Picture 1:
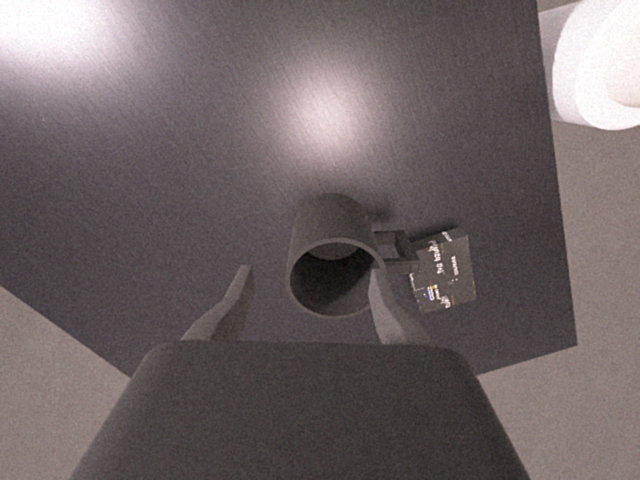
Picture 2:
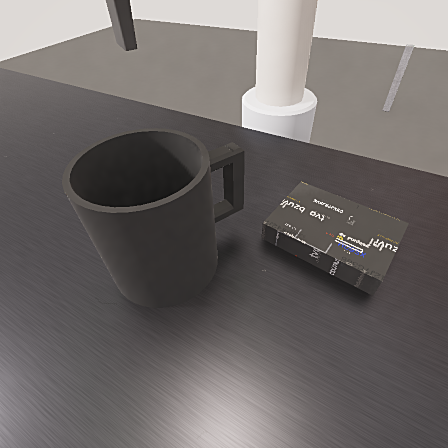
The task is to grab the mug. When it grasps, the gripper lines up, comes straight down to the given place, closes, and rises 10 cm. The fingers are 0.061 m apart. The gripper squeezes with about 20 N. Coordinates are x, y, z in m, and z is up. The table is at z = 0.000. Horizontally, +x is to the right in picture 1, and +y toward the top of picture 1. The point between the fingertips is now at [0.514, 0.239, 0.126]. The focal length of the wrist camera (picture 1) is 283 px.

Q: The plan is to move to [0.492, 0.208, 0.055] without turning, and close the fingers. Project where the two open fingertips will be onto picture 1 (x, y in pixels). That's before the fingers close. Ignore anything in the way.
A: [248, 254] and [325, 256]

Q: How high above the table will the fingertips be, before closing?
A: 0.055 m

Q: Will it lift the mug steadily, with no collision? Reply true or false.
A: true

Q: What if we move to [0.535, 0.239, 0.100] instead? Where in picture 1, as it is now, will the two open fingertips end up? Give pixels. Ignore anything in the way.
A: [297, 251] and [397, 255]
